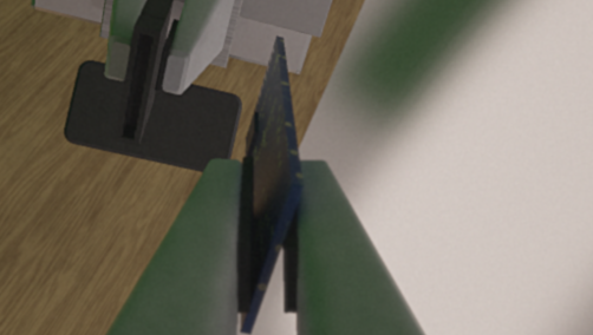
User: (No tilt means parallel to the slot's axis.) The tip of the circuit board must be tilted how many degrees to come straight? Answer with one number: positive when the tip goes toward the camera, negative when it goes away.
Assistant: +5°

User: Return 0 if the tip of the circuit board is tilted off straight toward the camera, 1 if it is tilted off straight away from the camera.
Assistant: 1

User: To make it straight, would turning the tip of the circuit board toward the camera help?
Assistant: Yes

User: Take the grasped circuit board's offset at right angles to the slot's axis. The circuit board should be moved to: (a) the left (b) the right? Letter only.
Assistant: a

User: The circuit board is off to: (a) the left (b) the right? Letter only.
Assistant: b

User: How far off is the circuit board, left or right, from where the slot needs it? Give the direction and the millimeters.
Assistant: 27.4 mm right

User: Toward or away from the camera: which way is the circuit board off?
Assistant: Toward the camera

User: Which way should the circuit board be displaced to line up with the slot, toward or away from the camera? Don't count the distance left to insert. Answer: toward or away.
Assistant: away

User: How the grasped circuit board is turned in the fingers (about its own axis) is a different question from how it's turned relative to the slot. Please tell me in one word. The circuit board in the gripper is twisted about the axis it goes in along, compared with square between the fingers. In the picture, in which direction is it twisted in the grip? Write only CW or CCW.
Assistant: CW

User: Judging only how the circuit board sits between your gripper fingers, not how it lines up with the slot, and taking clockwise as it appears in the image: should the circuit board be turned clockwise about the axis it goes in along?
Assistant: No
